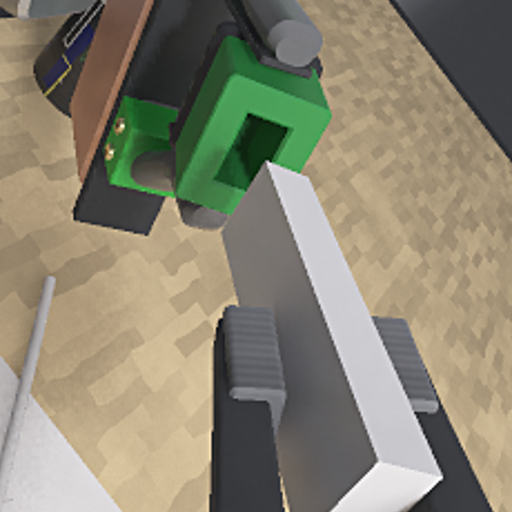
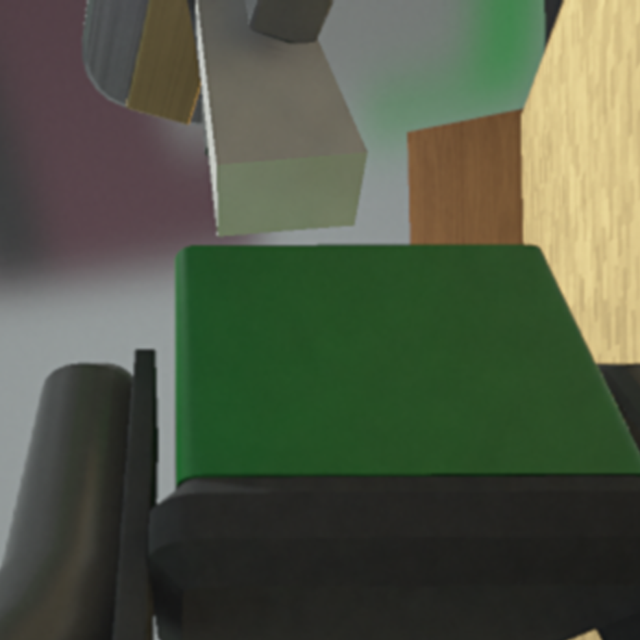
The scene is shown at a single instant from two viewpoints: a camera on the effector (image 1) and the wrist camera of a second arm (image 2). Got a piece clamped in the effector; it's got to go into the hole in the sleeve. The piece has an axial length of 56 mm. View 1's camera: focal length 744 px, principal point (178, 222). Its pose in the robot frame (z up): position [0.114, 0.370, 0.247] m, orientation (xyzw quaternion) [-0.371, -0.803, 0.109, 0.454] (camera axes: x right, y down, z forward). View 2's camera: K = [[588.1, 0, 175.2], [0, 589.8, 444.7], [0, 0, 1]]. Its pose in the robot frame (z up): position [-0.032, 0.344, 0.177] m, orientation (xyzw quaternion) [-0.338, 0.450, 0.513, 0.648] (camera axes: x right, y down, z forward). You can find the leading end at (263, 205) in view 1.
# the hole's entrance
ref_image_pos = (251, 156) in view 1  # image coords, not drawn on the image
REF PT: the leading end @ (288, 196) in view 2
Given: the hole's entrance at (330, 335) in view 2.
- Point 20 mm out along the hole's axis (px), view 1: (260, 215)
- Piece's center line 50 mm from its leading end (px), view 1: (350, 460)
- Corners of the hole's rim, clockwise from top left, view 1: (248, 114), (289, 130), (253, 195), (214, 181)
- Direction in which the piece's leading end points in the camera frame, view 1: [-0.10, -0.58, 0.81]
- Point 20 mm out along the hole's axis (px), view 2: (303, 192)
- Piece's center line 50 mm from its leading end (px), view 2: (246, 26)
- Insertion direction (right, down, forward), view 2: [0.00, 0.85, -0.52]
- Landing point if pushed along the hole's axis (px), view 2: (311, 335)
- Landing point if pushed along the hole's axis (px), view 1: (254, 148)
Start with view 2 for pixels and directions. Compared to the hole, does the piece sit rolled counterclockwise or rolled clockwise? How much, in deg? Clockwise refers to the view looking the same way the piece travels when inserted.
Clockwise, 4.4°
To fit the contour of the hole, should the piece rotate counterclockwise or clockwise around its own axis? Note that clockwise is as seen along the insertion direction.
Counterclockwise
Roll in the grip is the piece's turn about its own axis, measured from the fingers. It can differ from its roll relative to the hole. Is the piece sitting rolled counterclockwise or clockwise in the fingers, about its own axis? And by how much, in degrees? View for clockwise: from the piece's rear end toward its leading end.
Clockwise, 20.7°
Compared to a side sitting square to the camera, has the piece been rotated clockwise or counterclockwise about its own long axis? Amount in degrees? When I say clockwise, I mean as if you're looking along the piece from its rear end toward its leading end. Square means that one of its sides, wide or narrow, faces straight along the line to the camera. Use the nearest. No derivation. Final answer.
Counterclockwise, 16.8°
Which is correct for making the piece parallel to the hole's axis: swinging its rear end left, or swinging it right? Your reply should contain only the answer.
Right
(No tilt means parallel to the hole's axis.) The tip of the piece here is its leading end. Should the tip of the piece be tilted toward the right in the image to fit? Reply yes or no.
no
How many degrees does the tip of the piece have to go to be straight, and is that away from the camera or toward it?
5.8°, away from the camera
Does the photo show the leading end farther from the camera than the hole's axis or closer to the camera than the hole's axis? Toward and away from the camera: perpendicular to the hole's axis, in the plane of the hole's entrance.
Closer
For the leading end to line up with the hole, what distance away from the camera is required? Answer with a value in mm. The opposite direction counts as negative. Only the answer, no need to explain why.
0.6
